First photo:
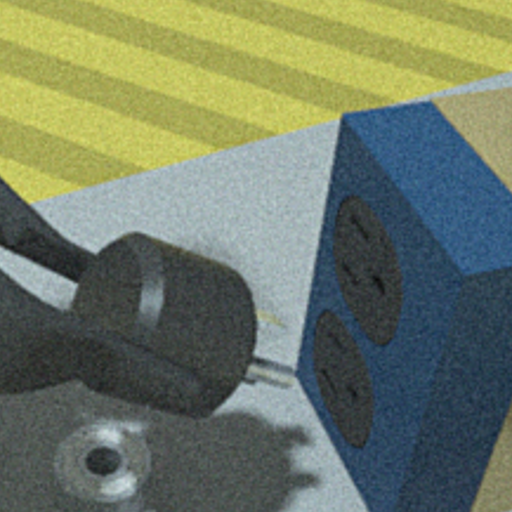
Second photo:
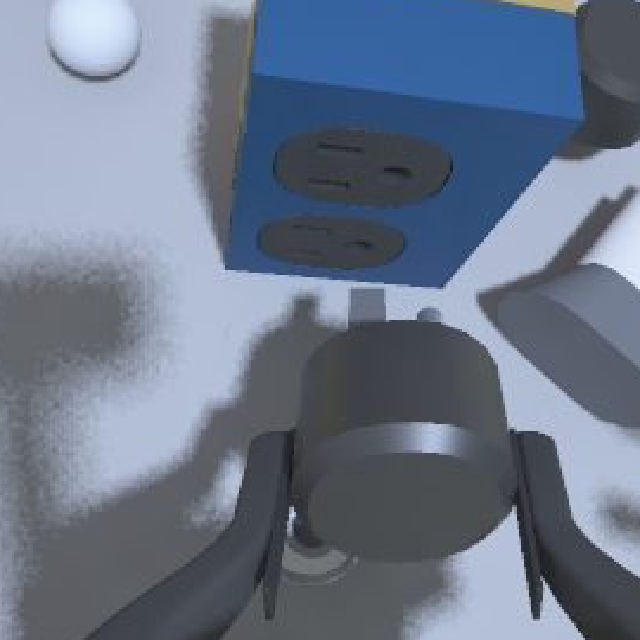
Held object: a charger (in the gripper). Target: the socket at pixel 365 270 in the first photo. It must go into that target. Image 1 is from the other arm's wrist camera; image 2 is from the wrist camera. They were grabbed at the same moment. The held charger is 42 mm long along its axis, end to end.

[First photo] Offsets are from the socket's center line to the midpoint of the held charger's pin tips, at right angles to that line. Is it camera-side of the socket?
No.
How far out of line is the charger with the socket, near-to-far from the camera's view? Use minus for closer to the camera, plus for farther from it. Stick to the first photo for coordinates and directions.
+2.8 mm
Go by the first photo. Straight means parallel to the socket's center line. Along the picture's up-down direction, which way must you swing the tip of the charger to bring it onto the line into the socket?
Upward
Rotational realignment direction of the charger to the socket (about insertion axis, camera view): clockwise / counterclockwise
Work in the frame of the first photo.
clockwise
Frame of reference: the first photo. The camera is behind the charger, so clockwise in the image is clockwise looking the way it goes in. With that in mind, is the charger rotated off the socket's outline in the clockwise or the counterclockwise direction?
It's rotated off in the counterclockwise direction.
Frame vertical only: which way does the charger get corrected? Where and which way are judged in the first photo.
Toward the top
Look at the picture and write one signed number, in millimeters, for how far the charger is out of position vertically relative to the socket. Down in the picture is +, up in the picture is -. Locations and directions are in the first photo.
+15.4 mm
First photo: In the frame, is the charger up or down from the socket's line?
It's down from the line in the frame.
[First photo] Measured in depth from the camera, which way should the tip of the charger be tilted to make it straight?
Toward the camera
